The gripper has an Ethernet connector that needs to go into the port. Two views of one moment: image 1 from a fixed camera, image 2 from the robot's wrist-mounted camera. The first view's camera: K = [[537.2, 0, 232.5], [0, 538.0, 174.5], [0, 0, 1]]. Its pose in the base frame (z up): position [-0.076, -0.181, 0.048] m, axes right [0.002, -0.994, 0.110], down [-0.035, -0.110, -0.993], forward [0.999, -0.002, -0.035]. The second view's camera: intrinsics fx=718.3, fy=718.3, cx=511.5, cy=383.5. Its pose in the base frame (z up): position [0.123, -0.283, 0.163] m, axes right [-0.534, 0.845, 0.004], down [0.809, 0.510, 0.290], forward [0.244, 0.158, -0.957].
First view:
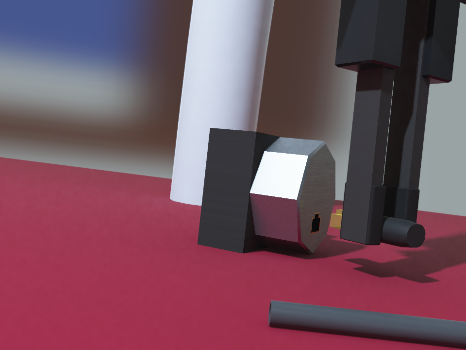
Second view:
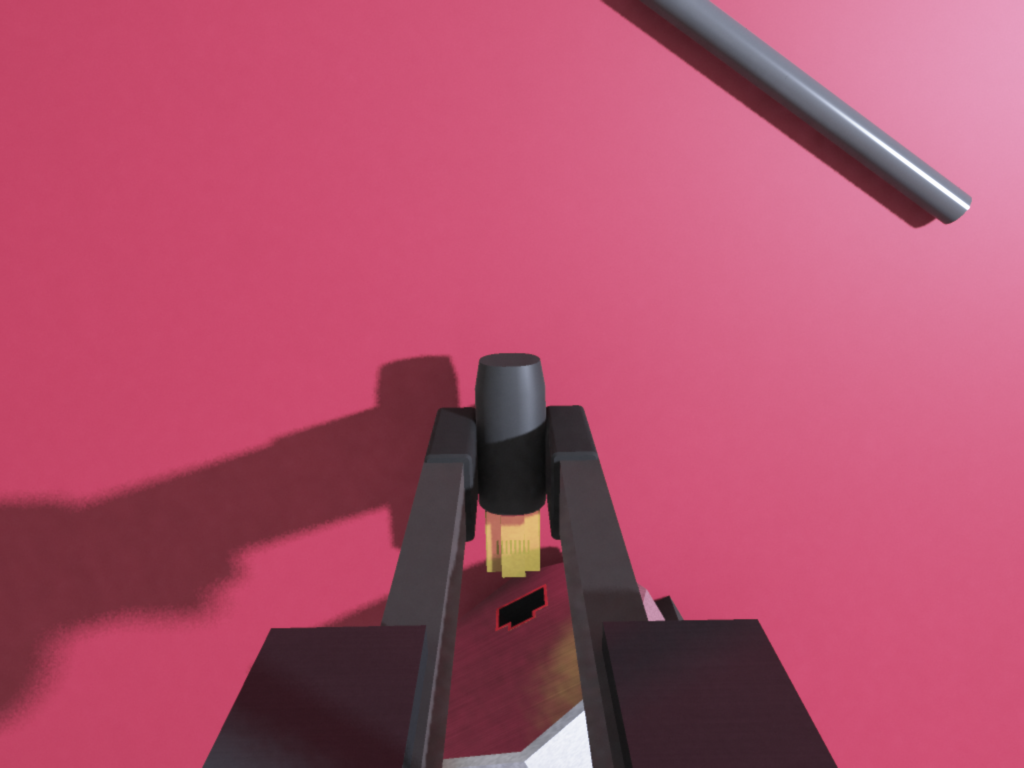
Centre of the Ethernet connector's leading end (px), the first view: (338, 220)
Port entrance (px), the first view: (315, 224)
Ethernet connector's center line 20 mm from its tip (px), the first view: (368, 226)
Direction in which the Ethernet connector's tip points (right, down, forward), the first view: [-0.55, -0.07, 0.84]
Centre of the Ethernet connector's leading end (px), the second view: (513, 563)
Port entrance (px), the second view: (521, 607)
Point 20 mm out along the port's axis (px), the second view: (477, 541)
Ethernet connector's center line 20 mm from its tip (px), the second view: (511, 481)
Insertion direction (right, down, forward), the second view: [0.50, 0.83, 0.25]
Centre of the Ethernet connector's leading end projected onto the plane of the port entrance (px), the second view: (543, 609)
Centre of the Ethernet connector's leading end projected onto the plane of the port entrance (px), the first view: (313, 216)
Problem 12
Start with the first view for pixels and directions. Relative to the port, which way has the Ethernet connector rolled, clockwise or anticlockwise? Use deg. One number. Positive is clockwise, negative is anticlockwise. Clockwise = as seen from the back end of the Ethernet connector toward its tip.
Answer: 0.0
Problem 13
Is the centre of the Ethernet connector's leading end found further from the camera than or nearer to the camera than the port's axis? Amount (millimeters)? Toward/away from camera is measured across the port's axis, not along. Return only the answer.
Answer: Nearer, 6.1 mm
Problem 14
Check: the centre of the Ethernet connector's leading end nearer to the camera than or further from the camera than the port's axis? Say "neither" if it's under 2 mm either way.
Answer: Nearer
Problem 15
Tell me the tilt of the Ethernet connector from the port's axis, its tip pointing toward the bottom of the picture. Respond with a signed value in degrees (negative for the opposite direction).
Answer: -2.0
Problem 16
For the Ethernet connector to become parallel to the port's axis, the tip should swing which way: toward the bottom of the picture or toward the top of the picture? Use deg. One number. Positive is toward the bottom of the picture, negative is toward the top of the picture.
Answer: 2.0
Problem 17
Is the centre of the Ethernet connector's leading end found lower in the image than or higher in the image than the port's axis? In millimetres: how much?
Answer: Higher, 4.2 mm
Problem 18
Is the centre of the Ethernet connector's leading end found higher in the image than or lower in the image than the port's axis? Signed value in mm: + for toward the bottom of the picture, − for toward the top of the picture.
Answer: -4.2
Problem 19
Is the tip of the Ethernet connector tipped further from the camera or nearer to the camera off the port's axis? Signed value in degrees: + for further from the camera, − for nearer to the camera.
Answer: 29.0
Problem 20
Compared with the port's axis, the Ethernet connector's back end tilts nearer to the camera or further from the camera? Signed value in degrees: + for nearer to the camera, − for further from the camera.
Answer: 29.0
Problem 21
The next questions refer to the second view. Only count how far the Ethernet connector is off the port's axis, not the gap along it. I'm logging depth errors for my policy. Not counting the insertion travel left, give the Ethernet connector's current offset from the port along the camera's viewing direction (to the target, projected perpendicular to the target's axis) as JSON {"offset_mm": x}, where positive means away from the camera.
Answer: {"offset_mm": -6.3}
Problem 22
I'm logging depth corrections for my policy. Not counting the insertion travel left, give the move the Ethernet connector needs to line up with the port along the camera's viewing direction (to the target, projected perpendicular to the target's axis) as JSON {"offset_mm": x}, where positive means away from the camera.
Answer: {"offset_mm": 6.3}
